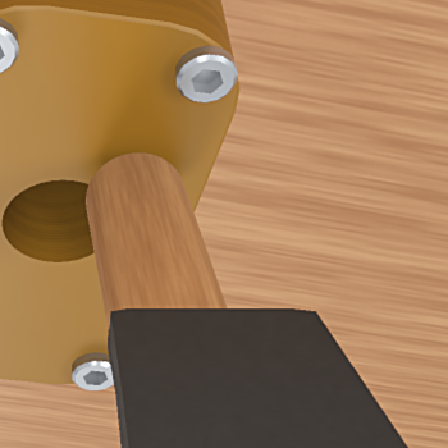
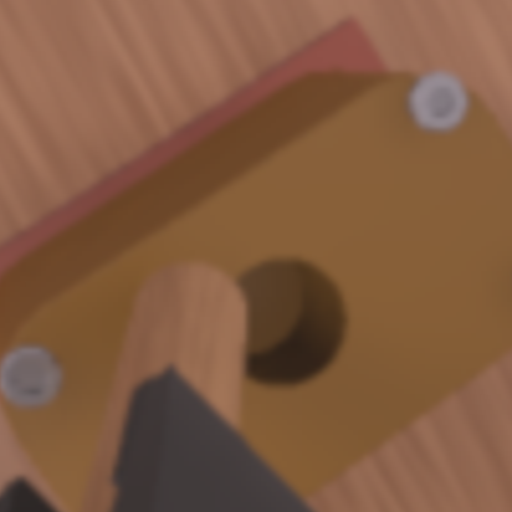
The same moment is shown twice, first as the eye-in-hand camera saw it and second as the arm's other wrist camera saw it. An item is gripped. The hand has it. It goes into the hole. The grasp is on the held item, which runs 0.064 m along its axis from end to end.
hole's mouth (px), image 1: (60, 222)
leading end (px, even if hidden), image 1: (134, 194)
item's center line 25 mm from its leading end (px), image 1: (160, 293)
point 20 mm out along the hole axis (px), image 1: (67, 342)
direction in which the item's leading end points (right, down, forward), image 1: [0.00, -0.49, 0.87]
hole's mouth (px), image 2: (283, 323)
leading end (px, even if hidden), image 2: (191, 310)
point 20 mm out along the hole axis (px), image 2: (331, 356)
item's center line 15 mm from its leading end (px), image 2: (181, 365)
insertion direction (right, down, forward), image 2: [-0.28, 0.09, 0.95]
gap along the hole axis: 1.7 mm
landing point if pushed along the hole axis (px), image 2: (188, 307)
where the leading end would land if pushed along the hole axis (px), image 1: (133, 185)

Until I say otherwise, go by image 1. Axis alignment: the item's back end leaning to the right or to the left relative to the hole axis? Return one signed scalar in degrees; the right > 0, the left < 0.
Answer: 3

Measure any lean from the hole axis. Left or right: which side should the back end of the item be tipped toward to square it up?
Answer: Left

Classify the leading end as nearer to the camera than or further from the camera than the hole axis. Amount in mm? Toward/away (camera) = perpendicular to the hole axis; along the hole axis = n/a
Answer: nearer, 5.5 mm

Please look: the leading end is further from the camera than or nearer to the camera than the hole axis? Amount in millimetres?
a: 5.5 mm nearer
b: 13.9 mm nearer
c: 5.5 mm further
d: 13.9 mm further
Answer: a

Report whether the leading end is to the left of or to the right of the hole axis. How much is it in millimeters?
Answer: right, 9.6 mm

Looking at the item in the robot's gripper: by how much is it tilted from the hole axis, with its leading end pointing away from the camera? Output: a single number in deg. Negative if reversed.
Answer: 19
